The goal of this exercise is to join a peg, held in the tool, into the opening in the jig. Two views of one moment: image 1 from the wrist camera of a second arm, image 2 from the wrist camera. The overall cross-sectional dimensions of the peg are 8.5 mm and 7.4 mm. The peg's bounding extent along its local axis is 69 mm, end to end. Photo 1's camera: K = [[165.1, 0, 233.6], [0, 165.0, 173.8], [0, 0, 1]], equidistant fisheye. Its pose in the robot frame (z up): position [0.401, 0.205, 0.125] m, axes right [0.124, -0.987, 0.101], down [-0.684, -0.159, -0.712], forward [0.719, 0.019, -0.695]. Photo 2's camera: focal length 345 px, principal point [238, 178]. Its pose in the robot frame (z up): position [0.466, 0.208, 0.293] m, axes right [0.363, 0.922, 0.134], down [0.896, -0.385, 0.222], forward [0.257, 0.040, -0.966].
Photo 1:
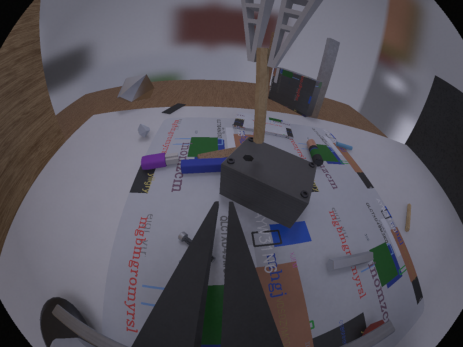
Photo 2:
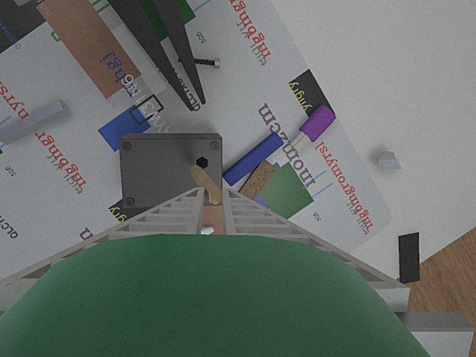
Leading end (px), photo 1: [258, 141]
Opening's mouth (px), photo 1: [248, 158]
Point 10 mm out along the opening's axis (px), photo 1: [250, 148]
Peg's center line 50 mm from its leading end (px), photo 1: [262, 76]
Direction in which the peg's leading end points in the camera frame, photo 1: [0.01, 0.76, 0.65]
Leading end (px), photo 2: [195, 170]
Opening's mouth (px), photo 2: [202, 163]
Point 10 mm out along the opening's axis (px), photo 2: [202, 165]
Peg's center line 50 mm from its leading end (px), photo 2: [208, 187]
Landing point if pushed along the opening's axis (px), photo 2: [195, 165]
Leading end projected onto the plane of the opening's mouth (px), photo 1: [254, 159]
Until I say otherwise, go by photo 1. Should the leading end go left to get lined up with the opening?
Yes
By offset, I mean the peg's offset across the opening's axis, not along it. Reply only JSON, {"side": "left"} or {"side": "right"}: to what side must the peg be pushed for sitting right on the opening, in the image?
{"side": "left"}
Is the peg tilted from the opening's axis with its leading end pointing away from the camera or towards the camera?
Towards
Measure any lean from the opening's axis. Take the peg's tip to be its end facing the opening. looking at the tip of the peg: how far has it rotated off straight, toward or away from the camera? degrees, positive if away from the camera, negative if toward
-2°
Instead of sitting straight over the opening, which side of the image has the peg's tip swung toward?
Right
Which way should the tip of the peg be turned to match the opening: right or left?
Left
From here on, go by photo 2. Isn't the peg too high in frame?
No
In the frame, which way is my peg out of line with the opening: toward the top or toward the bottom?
bottom
